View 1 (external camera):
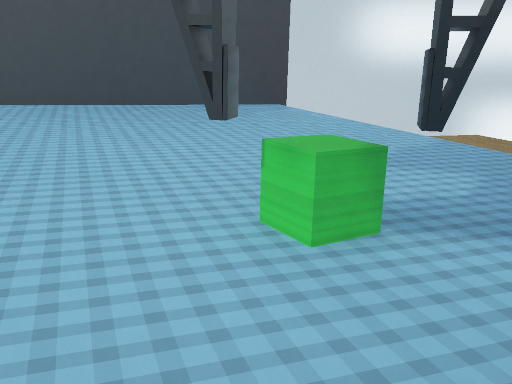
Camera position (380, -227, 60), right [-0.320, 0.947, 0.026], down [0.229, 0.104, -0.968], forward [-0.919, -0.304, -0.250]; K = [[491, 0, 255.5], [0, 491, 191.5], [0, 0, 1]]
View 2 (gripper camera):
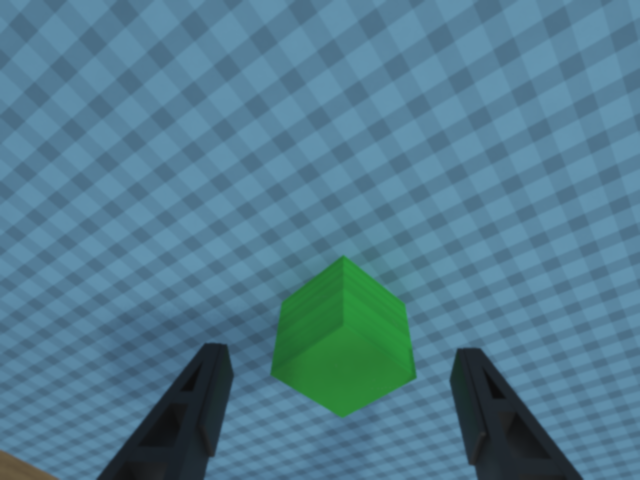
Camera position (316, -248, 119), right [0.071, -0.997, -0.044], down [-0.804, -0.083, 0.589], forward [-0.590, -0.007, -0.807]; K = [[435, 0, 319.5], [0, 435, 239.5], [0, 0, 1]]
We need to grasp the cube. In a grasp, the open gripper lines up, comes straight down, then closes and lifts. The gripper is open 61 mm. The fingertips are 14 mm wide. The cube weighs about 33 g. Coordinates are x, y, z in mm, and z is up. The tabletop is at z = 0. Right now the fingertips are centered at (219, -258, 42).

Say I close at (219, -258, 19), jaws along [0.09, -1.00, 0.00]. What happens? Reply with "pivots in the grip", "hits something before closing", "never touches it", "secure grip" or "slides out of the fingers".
slides out of the fingers
